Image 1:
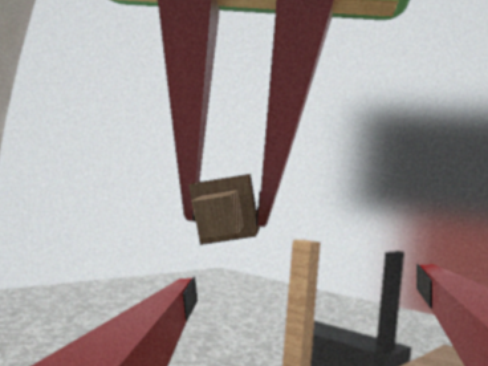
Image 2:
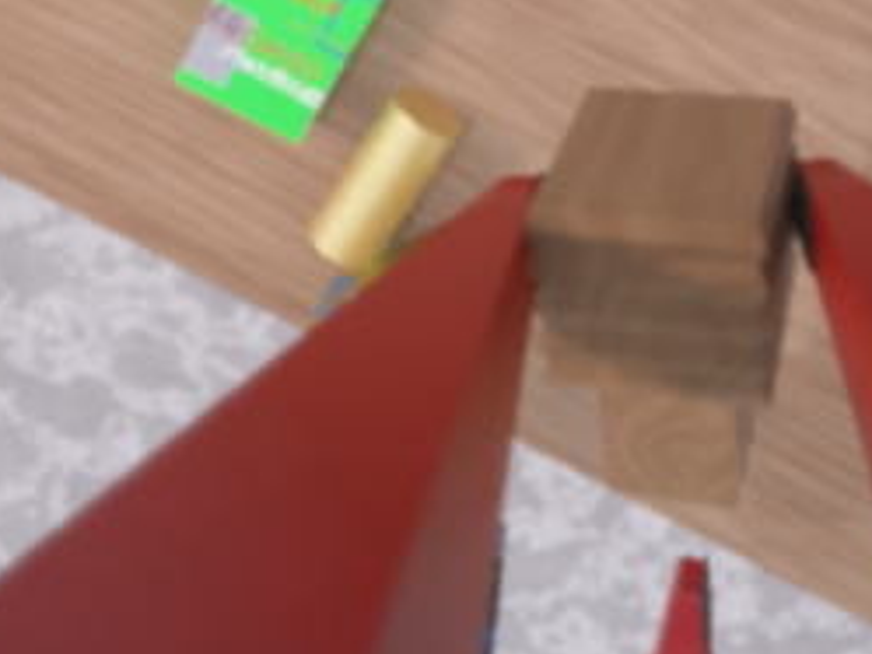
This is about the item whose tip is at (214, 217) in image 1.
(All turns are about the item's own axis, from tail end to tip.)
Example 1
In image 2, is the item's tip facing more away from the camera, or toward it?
away
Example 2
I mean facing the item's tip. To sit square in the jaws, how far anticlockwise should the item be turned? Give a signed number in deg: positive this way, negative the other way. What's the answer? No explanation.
-13
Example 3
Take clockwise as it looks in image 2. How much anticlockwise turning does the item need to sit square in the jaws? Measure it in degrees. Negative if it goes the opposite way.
13
